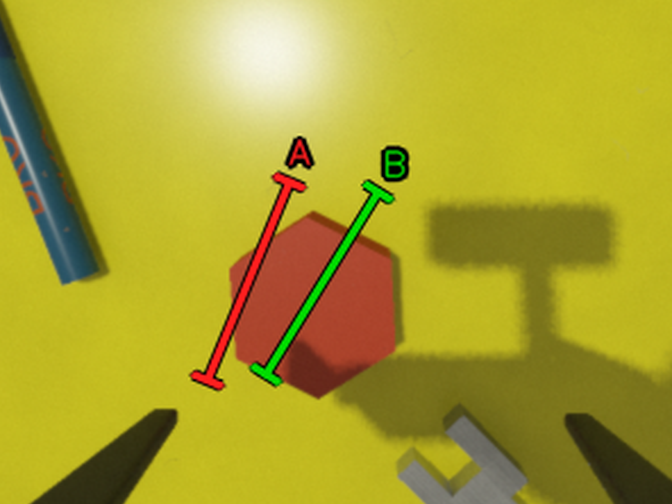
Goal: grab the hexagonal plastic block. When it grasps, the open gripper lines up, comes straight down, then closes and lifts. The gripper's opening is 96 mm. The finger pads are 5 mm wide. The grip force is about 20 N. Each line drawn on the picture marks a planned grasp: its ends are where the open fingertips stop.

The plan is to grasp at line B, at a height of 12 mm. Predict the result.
It's held firmly, and lifts cleanly.
